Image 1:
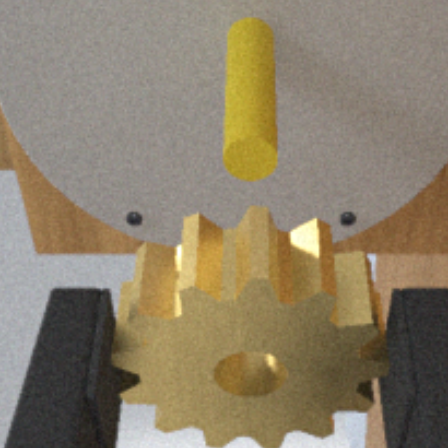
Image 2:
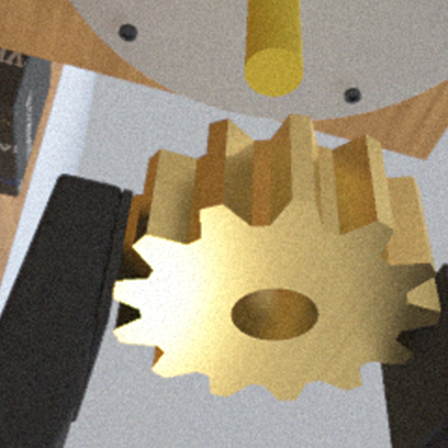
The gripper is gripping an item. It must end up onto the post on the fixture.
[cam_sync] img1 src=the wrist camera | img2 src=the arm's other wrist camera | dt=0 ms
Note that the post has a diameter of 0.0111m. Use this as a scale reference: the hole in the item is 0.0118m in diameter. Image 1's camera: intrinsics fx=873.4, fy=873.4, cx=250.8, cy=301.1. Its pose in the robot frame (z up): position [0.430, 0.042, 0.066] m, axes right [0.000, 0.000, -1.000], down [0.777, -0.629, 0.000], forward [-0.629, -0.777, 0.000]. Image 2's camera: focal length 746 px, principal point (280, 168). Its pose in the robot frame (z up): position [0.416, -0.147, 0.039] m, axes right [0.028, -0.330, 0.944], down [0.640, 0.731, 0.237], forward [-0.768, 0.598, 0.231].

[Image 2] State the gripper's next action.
It's lined up and straight, so slide it straight on.
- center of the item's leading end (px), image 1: (250, 303)
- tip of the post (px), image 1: (250, 159)
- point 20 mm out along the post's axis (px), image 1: (250, 227)
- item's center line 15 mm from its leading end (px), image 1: (250, 372)
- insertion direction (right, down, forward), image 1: [0.00, -0.74, 0.68]
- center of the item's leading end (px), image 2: (274, 229)
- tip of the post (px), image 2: (273, 73)
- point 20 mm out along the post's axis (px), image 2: (274, 144)
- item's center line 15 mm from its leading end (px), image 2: (274, 312)
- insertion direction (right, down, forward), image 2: [-0.01, -0.68, 0.73]
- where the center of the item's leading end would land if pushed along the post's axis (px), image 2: (274, 72)
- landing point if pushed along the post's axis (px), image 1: (250, 160)
